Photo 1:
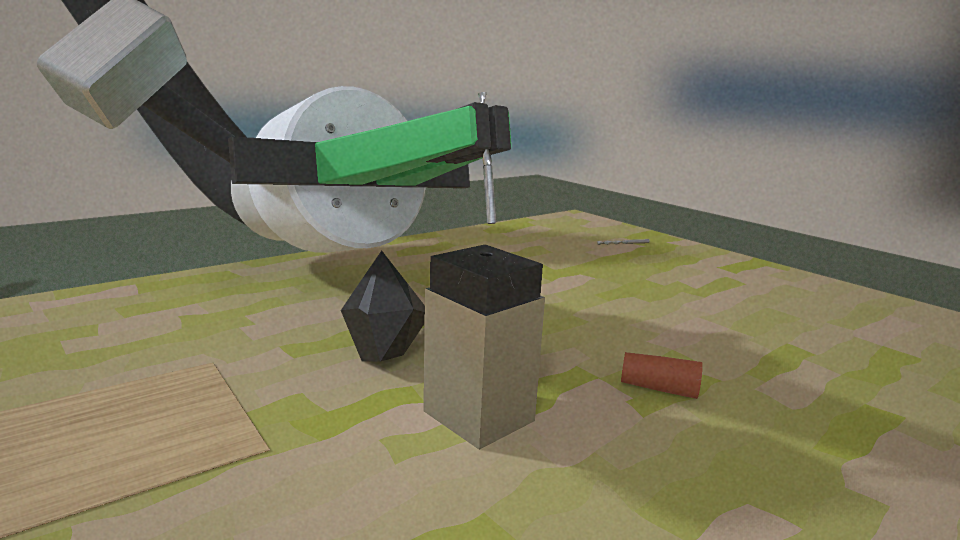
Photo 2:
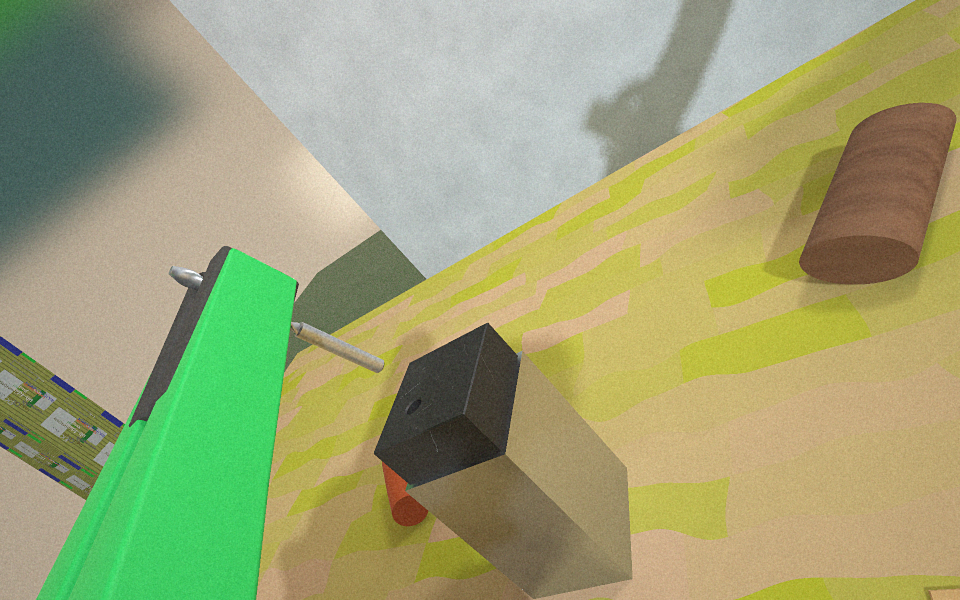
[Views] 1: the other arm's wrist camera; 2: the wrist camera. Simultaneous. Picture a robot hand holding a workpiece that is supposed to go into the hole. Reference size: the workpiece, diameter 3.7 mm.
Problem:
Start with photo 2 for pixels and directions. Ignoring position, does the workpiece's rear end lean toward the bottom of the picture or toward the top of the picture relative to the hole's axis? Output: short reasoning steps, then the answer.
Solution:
Leading end at x=380, y=366
50 mm back along its center line: x=179, y=274
If it were straight, that would be at x=223, y=218
The difference has a component of 69.8 px toward the bottom of the picture
At about 4.95 px/mm, that's 69.8 / 4.95 = 14.1 mm
Its rear end leans asin(14.1 / 50) = 16° that way, so its leading end points toward the top of the picture
So: down

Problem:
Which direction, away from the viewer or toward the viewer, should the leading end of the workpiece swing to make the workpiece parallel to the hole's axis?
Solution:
toward

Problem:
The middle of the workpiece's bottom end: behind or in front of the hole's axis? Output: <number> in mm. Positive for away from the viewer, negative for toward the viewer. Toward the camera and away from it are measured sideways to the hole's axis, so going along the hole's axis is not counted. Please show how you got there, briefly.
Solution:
Photo 2: leading end at x=380, y=366, hole at x=413, y=406
Photo 1: leading end at x=491, y=223, hole at x=486, y=254
Let g be the gap along the axis, d the offset away from photo 2's camera, and s the offset downward in photo 2
s ≈ -1.5 mm
In photo 2 it looks 12.6 mm out along the axis: 0.9 g + 0.43 d = 12.6
In photo 1 it looks 1.6 mm across the axis (right is positive): 1.0 d + 0.03 s = 1.6
Solving: g = 13.2 mm, d = 1.6 mm
So: 1.6

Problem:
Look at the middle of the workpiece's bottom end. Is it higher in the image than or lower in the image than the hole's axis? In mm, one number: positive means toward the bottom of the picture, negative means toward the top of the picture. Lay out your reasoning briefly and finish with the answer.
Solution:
Leading end at x=380, y=366, hole at x=413, y=406
Gap along the axis ≈ 13.2 mm
Pushed straight in, it lands at x=415, y=399
Its miss has a component of 6.1 px toward the top of the picture
Scale that way ≈ 3.96 px/mm
Offset = 6.1 / 3.96 = 1.5 mm
So: -1.5

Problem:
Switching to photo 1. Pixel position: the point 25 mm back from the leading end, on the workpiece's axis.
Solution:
x=487, y=160

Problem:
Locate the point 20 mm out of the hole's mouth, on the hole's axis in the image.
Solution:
x=488, y=206

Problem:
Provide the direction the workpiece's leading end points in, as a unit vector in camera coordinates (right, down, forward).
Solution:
[0.07, 1.00, 0.04]

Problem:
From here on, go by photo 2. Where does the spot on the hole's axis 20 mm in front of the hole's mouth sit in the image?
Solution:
x=359, y=355

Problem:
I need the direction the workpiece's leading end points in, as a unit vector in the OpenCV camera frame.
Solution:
[0.72, 0.44, 0.54]

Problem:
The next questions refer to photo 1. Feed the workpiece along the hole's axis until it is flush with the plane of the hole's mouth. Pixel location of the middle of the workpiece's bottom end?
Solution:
x=490, y=255

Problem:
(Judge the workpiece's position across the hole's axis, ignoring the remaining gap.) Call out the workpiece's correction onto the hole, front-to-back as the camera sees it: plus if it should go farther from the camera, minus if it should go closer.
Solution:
+1.6 mm
